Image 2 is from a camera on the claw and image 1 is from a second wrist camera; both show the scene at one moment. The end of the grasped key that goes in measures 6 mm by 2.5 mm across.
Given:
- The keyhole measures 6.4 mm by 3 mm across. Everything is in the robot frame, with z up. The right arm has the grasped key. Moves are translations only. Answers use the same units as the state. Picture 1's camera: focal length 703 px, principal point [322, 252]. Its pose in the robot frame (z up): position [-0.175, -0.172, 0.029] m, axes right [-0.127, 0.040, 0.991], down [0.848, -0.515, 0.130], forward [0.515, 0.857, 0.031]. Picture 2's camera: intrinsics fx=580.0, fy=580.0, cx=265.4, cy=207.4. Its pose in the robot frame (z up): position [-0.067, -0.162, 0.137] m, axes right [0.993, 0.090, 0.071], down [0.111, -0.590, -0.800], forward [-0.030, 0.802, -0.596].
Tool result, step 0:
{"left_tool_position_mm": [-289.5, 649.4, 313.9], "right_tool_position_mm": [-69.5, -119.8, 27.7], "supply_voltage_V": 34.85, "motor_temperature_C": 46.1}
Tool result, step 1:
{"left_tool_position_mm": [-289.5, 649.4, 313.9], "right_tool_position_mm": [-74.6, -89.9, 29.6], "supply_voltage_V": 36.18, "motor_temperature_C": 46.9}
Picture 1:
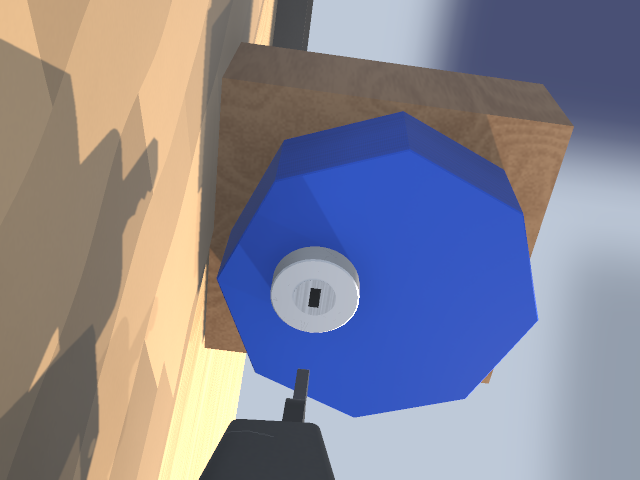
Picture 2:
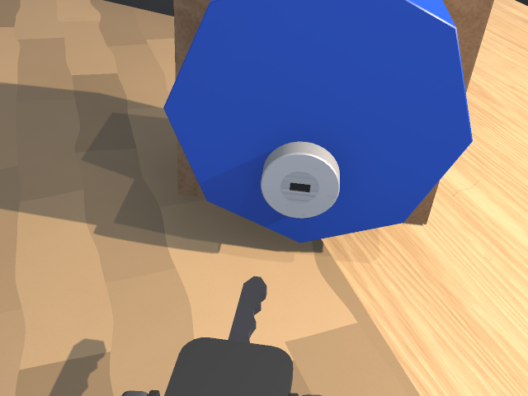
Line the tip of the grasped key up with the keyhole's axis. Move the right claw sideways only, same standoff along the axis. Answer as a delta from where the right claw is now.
[9.1, 0.0, 1.5]

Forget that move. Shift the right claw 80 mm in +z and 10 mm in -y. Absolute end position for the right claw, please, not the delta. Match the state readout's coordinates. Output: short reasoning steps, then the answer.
Now at [-74.6, -89.9, 29.6]
Move by [0.0, -10.0, 80.0]
x: -74.6 + 0.0 = -74.6
y: -89.9 - 10.0 = -99.9
z: 29.6 + 80.0 = 109.6
=> [-74.6, -99.9, 109.6]

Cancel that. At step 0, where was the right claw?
[-69.5, -119.8, 27.7]

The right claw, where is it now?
[-74.6, -89.9, 29.6]
